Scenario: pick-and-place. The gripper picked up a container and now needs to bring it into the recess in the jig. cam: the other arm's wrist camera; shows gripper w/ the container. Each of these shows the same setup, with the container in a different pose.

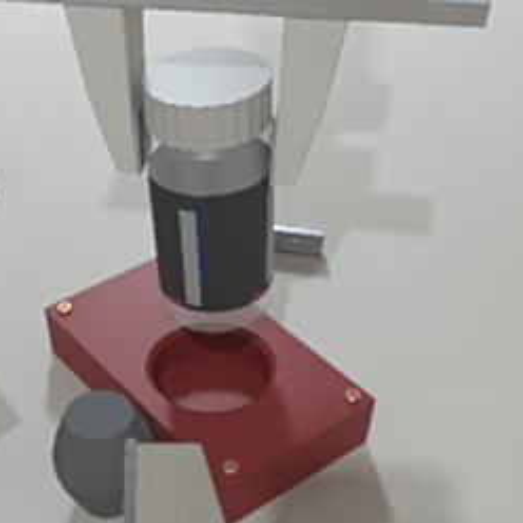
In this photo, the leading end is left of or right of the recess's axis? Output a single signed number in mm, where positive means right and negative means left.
1.6
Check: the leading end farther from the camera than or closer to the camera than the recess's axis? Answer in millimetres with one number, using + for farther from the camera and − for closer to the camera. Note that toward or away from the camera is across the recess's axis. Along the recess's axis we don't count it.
12.6
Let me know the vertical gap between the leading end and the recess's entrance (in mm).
17.4 mm

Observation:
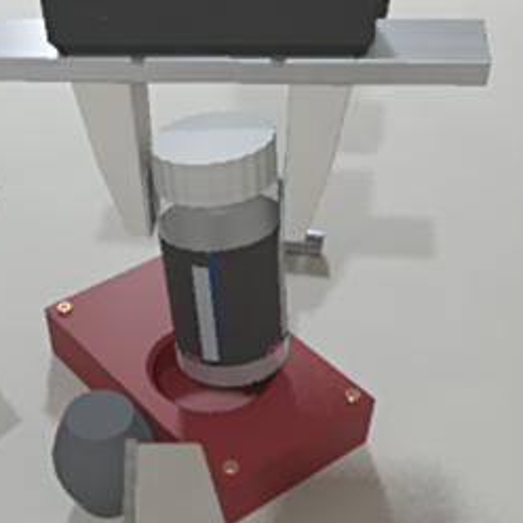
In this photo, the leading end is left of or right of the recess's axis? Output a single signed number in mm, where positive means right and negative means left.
7.3
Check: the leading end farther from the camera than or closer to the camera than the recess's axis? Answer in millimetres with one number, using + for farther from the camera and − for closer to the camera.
-0.7
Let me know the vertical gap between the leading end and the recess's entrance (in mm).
4.7 mm

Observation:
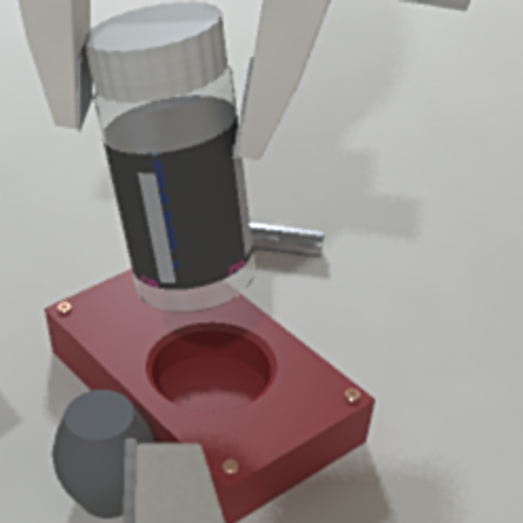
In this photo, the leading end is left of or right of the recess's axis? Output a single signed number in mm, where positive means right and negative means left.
-4.9
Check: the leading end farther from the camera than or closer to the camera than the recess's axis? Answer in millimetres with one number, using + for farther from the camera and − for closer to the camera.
0.2
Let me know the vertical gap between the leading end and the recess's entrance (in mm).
33.7 mm

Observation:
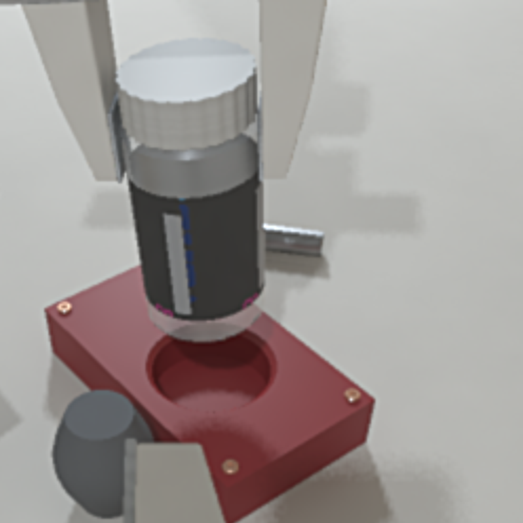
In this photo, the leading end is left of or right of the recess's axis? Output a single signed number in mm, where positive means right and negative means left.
-1.7
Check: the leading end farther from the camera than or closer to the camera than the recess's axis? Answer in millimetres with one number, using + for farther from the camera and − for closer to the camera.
-1.9
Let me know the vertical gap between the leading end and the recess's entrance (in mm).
26.1 mm

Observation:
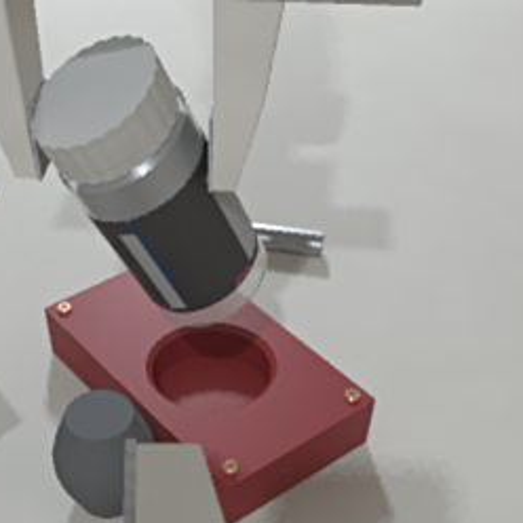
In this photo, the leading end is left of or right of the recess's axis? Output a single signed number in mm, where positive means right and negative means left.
0.0
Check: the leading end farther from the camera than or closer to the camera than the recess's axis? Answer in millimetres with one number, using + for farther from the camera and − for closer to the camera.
0.0
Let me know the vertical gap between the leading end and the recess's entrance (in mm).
35.0 mm

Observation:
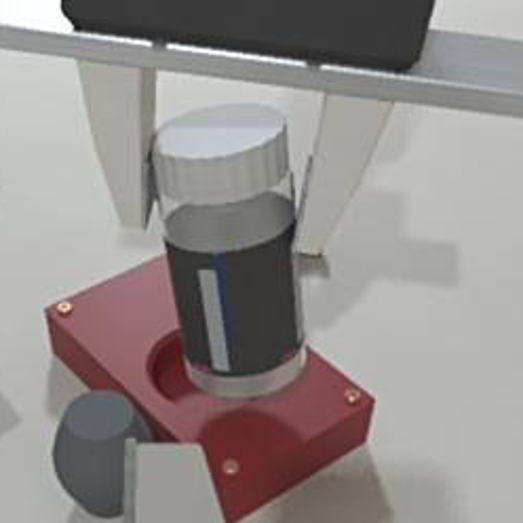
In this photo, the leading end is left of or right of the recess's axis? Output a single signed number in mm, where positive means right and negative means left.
11.5
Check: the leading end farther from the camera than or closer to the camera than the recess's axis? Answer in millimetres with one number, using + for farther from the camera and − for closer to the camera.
-16.6
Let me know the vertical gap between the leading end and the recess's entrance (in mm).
14.7 mm

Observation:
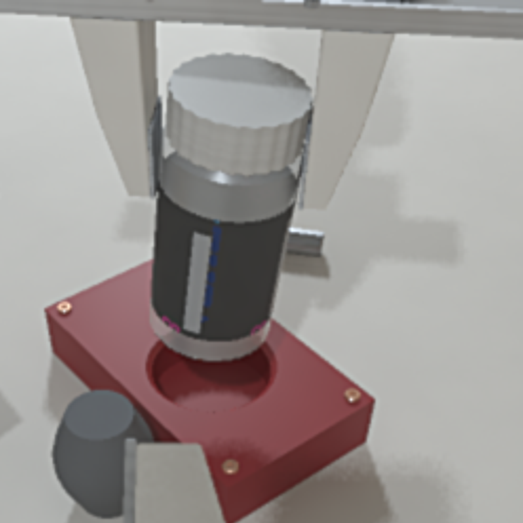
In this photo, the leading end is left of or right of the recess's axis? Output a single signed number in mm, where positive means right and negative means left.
-0.9
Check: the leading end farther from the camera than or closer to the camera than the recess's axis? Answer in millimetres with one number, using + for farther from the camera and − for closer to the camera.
-10.0
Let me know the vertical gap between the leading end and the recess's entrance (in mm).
26.3 mm

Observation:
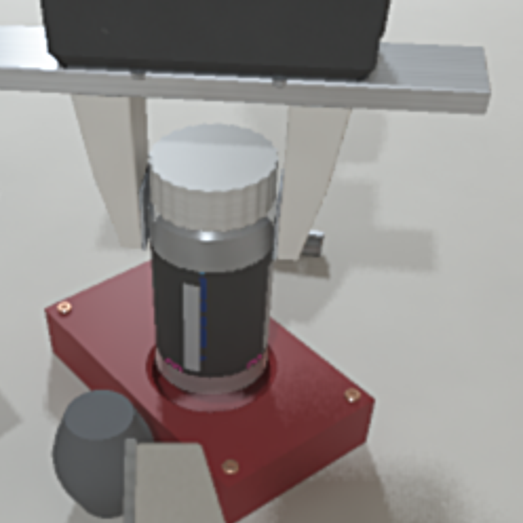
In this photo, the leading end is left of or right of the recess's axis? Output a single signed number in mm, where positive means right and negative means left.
0.0
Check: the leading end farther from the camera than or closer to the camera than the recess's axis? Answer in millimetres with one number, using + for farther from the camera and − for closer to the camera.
0.0
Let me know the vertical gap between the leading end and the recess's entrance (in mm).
2.0 mm
